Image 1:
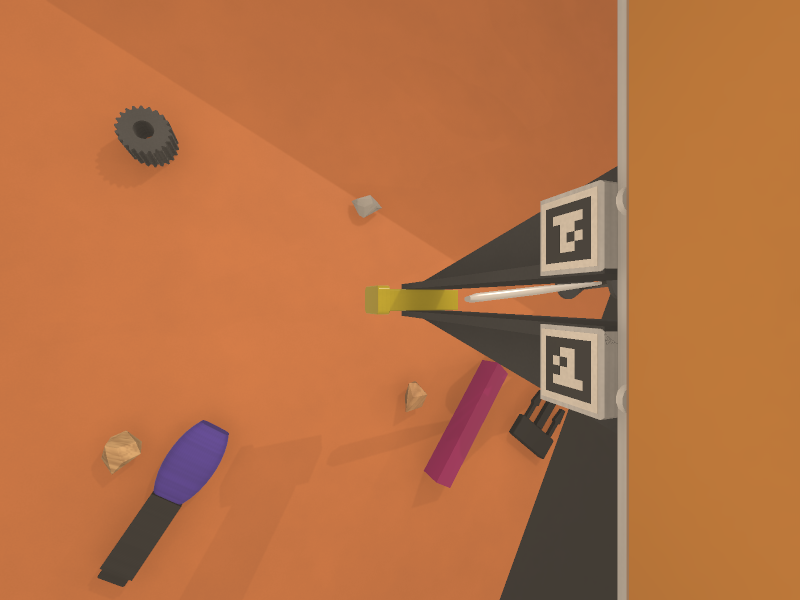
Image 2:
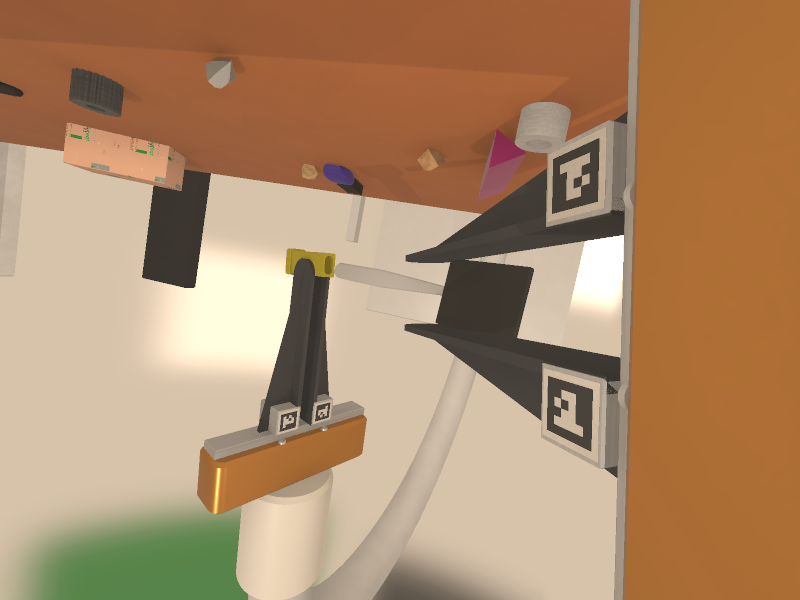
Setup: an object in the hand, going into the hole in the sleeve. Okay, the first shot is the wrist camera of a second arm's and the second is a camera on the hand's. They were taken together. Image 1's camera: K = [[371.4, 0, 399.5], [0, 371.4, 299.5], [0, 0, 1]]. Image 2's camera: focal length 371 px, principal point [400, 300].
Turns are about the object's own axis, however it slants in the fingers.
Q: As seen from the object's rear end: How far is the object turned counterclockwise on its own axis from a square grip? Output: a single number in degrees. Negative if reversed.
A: -10
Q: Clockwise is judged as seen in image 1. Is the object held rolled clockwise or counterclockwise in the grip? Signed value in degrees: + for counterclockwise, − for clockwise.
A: 10
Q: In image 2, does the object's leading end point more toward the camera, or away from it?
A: away
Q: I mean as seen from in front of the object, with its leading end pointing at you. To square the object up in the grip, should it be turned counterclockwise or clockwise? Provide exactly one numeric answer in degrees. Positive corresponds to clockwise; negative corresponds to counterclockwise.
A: 10
